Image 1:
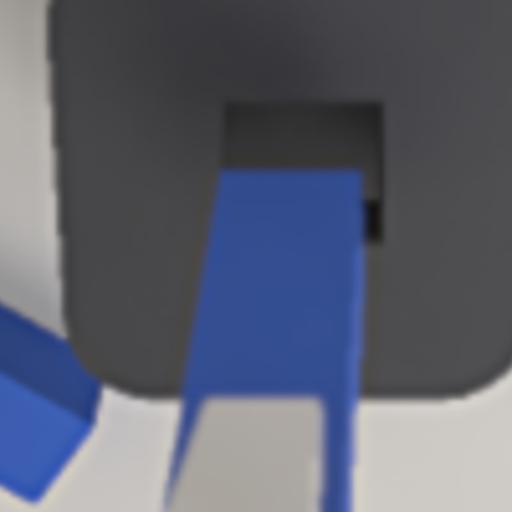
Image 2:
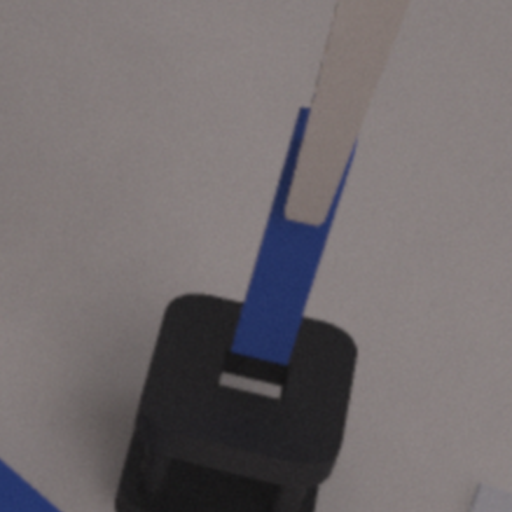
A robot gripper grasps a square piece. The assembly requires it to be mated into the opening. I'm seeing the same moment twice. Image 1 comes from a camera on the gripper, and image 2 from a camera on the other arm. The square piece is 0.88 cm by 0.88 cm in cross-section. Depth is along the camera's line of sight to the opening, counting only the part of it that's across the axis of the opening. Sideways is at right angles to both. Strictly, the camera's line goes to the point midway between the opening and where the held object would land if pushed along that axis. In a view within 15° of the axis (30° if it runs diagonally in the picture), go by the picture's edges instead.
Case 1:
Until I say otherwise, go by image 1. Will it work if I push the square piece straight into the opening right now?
Yes. It's lined up and straight, so guide it straight in.

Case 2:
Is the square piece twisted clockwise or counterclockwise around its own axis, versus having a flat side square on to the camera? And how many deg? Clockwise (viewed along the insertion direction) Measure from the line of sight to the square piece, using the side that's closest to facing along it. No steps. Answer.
counterclockwise, 6 degrees

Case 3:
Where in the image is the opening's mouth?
[302, 173]

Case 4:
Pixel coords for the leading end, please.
[293, 230]

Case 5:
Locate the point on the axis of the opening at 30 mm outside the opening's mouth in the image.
[277, 435]

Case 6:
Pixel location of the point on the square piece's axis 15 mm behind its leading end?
[279, 358]

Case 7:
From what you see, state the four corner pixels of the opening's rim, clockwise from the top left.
[225, 105], [377, 105], [378, 239], [229, 240]

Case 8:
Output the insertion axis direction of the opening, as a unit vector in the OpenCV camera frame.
[0.00, -0.33, 0.94]

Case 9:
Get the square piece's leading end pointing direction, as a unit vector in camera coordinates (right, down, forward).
[0.00, -0.33, 0.95]

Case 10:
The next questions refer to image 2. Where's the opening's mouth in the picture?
[254, 375]

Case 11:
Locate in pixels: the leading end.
[262, 342]

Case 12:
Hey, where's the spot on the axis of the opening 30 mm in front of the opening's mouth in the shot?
[299, 229]

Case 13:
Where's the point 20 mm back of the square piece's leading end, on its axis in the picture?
[292, 243]

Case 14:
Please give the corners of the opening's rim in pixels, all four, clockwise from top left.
[227, 348], [289, 362], [281, 402], [218, 387]

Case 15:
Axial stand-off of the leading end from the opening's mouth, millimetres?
7.2 mm

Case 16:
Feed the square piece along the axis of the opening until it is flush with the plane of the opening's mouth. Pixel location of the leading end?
[252, 375]

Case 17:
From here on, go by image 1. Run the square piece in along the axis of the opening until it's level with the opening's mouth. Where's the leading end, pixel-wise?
[298, 176]
